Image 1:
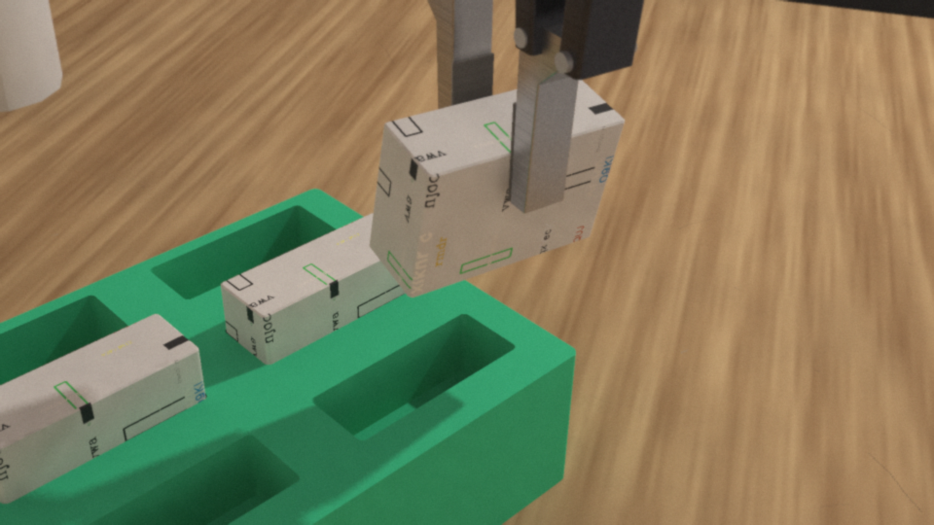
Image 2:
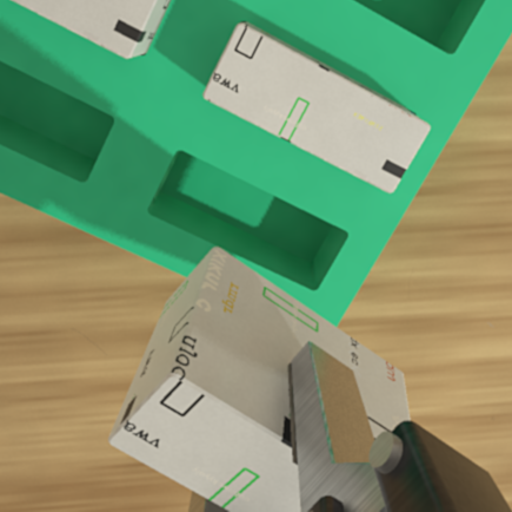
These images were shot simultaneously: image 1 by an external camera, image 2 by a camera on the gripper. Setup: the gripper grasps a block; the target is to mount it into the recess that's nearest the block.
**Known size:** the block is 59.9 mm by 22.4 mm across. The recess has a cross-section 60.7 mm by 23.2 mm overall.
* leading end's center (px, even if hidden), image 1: (482, 241)
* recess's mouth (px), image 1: (416, 372)
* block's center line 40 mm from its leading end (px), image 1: (507, 124)
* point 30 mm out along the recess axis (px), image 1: (416, 289)
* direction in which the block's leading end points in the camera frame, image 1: [-0.15, 0.72, 0.68]
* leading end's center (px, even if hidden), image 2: (287, 338)
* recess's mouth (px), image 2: (249, 223)
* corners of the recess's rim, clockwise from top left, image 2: (177, 148), (350, 233), (316, 292), (145, 212)
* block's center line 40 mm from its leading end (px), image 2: (271, 483)
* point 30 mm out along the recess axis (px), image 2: (245, 262)
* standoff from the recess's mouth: 42.9 mm
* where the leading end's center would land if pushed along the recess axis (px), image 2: (283, 267)
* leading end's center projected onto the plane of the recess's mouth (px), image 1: (478, 361)
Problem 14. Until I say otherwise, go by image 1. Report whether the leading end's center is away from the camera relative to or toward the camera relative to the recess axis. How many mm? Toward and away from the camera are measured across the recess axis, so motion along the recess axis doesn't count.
away, 5.4 mm
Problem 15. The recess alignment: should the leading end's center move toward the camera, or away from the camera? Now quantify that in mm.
toward, 5.4 mm
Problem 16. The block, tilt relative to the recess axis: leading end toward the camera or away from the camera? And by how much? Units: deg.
away, 9°
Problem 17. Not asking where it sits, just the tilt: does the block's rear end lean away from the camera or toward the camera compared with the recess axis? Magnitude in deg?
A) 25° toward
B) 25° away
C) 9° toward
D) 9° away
C
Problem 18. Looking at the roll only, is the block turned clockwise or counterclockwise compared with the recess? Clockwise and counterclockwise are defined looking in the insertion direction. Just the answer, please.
clockwise
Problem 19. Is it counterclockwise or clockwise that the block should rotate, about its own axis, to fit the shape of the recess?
counterclockwise
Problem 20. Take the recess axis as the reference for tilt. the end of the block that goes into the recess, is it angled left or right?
left
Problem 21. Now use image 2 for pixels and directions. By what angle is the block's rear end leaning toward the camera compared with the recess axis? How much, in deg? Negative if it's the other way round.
-10
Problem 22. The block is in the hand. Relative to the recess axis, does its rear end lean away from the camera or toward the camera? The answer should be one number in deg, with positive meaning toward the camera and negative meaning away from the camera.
-10
